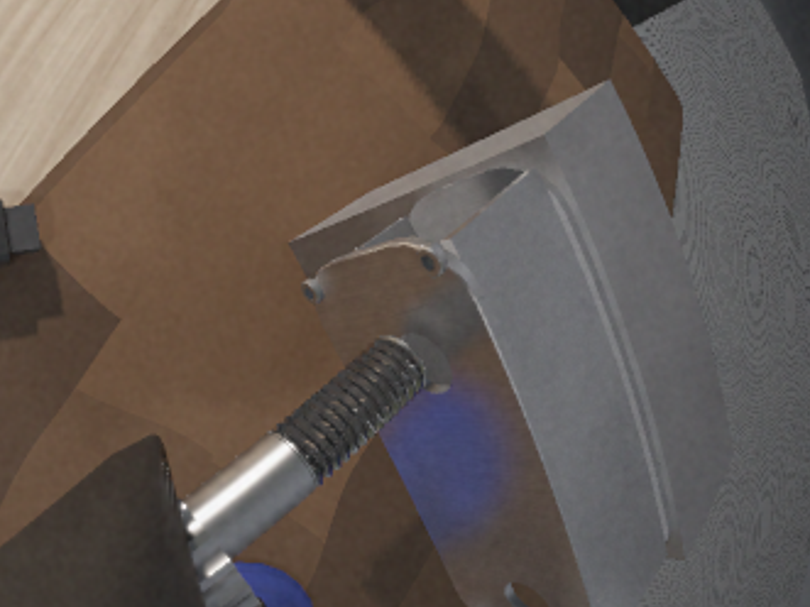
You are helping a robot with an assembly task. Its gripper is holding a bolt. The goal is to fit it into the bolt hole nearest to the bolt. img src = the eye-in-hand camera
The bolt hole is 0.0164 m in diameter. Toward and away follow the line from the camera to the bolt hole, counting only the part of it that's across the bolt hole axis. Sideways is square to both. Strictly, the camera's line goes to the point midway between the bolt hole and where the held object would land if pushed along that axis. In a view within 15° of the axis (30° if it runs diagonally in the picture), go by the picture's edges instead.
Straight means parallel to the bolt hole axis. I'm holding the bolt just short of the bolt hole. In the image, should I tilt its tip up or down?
Down
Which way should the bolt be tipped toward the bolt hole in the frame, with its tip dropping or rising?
dropping
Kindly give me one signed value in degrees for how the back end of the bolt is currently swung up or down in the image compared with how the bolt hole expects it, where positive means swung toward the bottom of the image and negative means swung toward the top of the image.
+2.4°
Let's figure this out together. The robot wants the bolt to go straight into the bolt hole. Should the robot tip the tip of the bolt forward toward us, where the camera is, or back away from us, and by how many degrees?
Back away from us, 3.9 degrees.
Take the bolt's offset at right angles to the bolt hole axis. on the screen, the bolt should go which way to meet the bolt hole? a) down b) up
a
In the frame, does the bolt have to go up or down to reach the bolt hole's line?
It has to go down in the frame.
